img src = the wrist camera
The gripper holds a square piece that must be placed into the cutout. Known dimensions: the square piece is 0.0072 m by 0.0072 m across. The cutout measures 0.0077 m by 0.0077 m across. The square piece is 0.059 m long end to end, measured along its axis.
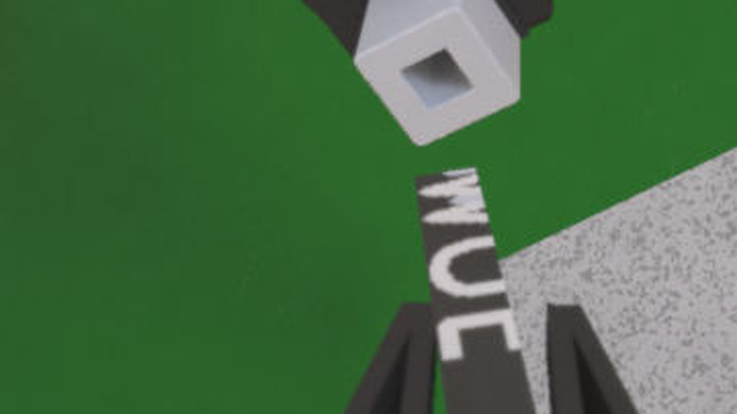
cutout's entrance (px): (436, 80)
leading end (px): (448, 199)
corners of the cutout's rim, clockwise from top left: (399, 71), (445, 48), (474, 89), (428, 111)
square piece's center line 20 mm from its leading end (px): (468, 305)
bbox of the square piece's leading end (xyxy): [414, 167, 481, 230]
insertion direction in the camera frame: [0.08, -0.44, 0.89]
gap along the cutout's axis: 27.2 mm
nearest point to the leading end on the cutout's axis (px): (421, 209)
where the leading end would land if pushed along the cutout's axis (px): (459, 71)
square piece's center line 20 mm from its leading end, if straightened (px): (436, 330)

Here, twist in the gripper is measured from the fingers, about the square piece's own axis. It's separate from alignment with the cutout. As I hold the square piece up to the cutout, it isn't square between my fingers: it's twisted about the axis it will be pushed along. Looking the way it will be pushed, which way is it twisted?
Counterclockwise

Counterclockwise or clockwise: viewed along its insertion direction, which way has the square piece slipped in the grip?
It has slipped counterclockwise in the grip.

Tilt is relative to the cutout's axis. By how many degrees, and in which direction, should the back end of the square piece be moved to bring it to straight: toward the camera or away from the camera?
10°, away from the camera

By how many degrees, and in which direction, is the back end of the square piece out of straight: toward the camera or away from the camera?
10°, toward the camera

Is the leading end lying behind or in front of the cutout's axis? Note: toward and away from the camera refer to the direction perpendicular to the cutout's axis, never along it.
in front

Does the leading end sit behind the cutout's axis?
no

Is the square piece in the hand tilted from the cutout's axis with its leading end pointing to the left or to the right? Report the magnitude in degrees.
8° left

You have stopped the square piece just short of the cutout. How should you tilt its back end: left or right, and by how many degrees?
Left, 8°

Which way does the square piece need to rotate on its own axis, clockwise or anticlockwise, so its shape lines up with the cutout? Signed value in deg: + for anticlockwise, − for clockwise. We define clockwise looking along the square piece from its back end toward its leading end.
+25

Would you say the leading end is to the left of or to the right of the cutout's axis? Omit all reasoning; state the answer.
right
